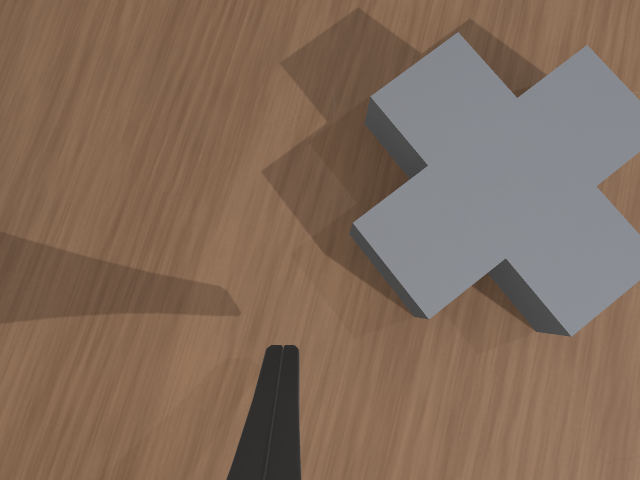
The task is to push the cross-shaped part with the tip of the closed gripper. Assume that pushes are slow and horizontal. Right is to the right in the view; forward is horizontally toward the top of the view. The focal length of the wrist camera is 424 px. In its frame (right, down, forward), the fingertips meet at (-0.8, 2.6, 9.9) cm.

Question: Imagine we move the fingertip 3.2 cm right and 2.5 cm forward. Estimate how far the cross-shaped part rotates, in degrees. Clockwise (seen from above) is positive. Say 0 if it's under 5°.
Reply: 0

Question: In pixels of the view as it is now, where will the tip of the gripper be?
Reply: (419, 244)

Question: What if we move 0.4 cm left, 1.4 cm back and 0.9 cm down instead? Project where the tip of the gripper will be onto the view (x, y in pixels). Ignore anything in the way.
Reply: (269, 403)
